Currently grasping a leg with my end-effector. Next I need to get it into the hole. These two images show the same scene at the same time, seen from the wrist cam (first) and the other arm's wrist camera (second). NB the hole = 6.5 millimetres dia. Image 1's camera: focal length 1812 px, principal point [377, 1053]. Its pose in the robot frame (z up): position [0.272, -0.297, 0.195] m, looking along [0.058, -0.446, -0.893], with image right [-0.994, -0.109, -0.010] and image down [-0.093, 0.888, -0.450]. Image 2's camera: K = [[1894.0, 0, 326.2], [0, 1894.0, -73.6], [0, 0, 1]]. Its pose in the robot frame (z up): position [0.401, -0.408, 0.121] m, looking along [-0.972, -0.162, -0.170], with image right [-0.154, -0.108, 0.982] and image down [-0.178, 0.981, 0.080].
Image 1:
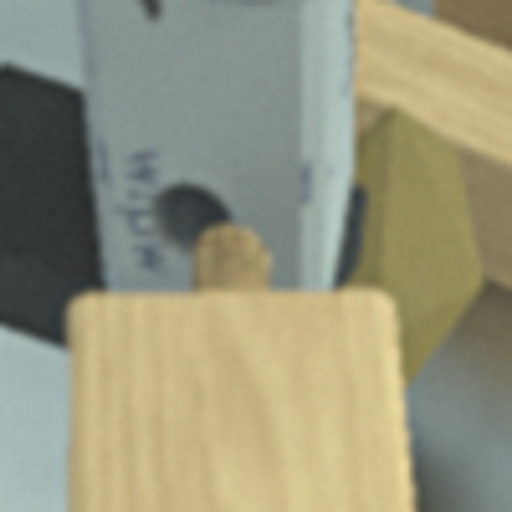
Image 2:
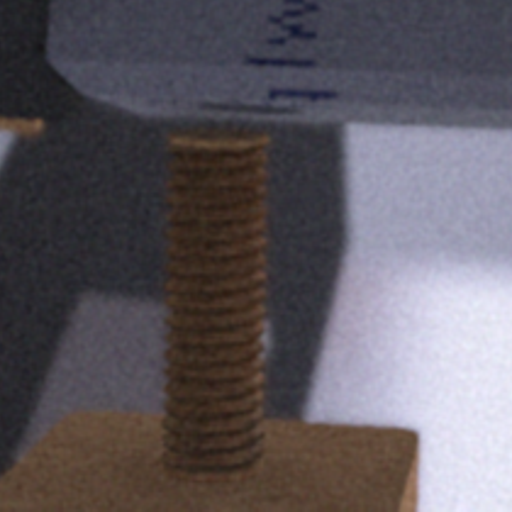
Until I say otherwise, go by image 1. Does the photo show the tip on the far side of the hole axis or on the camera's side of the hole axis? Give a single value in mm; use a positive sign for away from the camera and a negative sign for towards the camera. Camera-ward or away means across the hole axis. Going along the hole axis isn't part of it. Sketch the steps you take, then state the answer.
Image 1: tip at [229, 257], hole at [191, 221]
Image 2: tip at [218, 133], hole at [245, 109]
Let g be the gap along the axis, d the offset away from image 1's camera, and s the offset to the right in image 1
s ≈ 3.5 mm
In image 1 it looks 1.6 mm out along the axis: 0.6 g + 0.8 d - 0.02 s = 1.6
In image 2 it looks 1.4 mm out along the axis: 1.0 g - 0.01 d + 0.07 s = 1.4
Solving: g = 1.2 mm, d = 1.2 mm
Answer: 1.2

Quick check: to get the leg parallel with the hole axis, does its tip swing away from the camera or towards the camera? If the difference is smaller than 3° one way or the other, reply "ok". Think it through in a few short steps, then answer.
If it were straight, the leg would be seen about 38° from end-on
It's seen about 36° from end-on
Its rear end leans 38 - 36 = 2° towards the camera, so its tip points away from the camera
Answer: ok

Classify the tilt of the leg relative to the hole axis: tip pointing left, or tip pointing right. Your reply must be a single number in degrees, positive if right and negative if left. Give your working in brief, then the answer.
Tip at [229, 257]
20 mm back along its center line: [237, 435]
If it were straight, that would be at [188, 435]
The difference has a component of 48.0 px right
At about 14.09 px/mm, that's 48.0 / 14.09 = 3.4 mm
Its rear end leans asin(3.4 / 20) = 10° that way, so its tip points left
Answer: -10
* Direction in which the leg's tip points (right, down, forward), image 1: [-0.07, -0.86, 0.50]
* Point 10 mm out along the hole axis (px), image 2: [234, 295]
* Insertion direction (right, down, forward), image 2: [0.05, -0.98, 0.17]
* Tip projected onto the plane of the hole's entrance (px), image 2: [219, 112]
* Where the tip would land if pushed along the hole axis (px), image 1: [232, 248]
